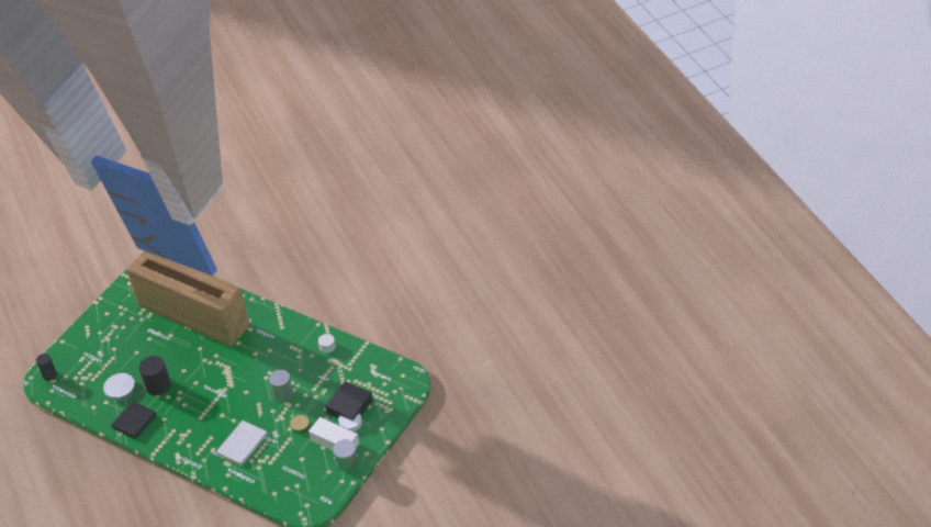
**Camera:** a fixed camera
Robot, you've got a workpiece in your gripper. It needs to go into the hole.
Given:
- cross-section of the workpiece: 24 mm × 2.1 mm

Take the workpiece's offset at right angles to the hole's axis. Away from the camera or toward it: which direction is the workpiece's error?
Toward the camera.
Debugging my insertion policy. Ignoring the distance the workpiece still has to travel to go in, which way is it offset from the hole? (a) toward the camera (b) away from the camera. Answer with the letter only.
a
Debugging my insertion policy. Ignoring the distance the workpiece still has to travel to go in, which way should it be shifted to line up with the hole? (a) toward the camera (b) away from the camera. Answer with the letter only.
b
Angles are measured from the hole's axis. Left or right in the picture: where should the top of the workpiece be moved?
Right
